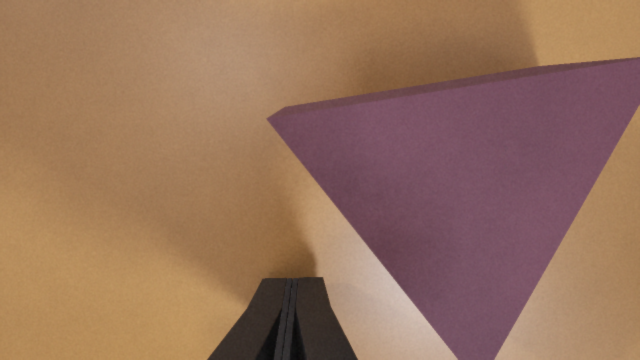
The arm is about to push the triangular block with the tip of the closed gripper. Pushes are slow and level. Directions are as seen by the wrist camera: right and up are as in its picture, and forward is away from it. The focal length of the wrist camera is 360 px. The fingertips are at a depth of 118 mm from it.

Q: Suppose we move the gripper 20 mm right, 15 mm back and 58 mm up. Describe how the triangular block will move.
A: It slides, and turns clockwise by about 35° (seen from above).
